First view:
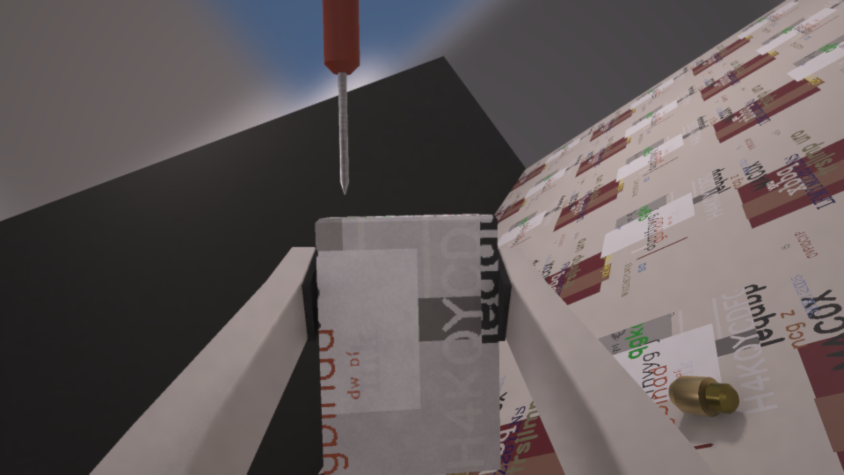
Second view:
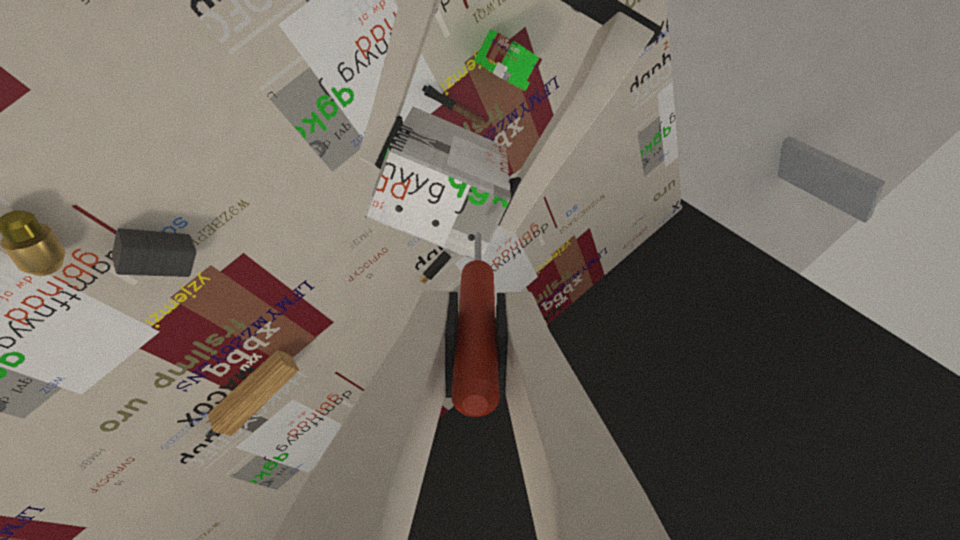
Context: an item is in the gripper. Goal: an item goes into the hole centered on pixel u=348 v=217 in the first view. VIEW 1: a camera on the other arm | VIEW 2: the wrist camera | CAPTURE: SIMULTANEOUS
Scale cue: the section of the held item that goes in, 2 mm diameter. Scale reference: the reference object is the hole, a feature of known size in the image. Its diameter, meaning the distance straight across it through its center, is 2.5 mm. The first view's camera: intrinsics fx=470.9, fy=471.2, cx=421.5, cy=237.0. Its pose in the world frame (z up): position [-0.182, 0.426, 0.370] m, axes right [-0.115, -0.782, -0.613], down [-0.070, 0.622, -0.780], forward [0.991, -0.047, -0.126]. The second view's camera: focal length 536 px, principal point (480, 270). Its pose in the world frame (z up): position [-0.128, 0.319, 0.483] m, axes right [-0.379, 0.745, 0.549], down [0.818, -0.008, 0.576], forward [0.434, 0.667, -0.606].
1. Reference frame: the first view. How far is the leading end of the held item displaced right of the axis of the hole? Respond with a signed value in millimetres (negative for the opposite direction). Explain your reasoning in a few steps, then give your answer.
Tip at (344, 194), hole at (348, 217)
Gap along the axis ≈ 5.5 mm
Pushed straight in, it lands at (345, 217)
Its miss has a component of 2.8 px left
Scale that way ≈ 4.07 px/mm
Offset = 2.8 / 4.07 = 0.7 mm
Answer: -0.7

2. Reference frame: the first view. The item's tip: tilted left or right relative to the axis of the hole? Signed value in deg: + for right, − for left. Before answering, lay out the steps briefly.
Tip at (344, 194)
30 mm back along its center line: (342, 66)
If it were straight, that would be at (341, 68)
The difference has a component of 1.2 px right
At about 4.28 px/mm, that's 1.2 / 4.28 = 0.3 mm
Its tail end leans asin(0.3 / 30) = 1° that way, so its tip points left
Answer: -1

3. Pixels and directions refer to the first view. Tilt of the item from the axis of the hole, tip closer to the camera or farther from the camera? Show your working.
Tip at (344, 194)
30 mm back along its center line: (342, 66)
If it were straight, that would be at (341, 68)
The difference has a component of 2.3 px closer to the camera
At about 1.27 px/mm, that's 2.3 / 1.27 = 1.8 mm
Its tail end leans asin(1.8 / 30) = 3° that way, so its tip points farther from the camera
Answer: farther

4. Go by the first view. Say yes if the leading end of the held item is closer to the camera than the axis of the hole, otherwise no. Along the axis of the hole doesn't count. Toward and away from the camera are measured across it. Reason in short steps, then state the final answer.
The first view: tip at (344, 194), hole at (348, 217)
The second view: tip at (478, 232), hole at (471, 237)
Let g be the gap along the axis, d the offset away from the first view's camera, and s the offset to the right in the first view
s ≈ -0.7 mm
In the first view it looks 5.4 mm out along the axis: 1.0 g + 0.01 d = 5.4
In the second view it looks -1.8 mm out along the axis: 0.42 g + 0.87 d - 0.25 s = -1.8
Solving: g = 5.4 mm, d = -4.9 mm
Answer: yes
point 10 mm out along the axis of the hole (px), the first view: (347, 177)
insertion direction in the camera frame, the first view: [0.02, 1.00, 0.06]
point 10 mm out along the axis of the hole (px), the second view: (470, 251)
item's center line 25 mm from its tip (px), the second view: (477, 265)
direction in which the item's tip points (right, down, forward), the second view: [0.00, -0.42, 0.91]
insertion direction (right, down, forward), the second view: [0.02, -0.48, 0.88]
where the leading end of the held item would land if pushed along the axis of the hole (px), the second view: (478, 225)
